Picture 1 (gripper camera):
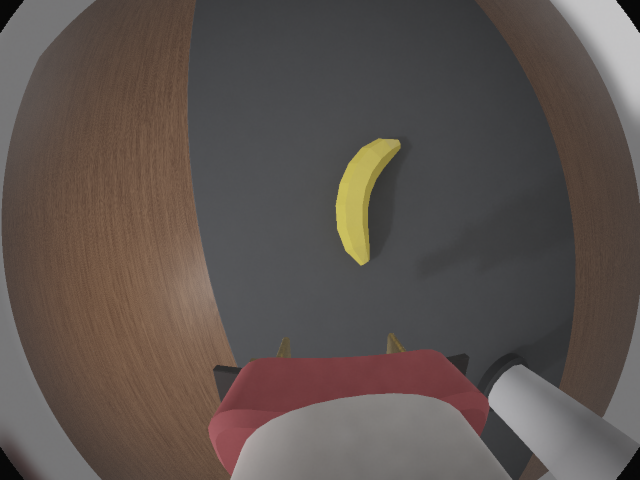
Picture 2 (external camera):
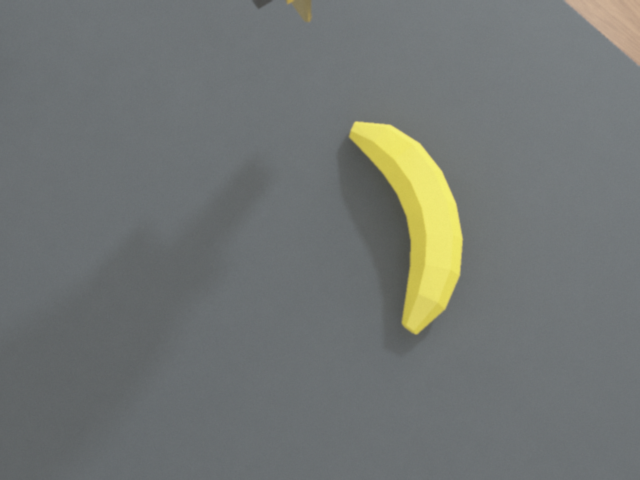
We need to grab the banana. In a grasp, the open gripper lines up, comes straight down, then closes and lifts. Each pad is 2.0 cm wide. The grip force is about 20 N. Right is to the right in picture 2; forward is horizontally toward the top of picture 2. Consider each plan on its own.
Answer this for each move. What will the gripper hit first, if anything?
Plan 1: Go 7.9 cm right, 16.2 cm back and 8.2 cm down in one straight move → The banana
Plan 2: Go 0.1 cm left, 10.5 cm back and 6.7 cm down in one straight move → The banana
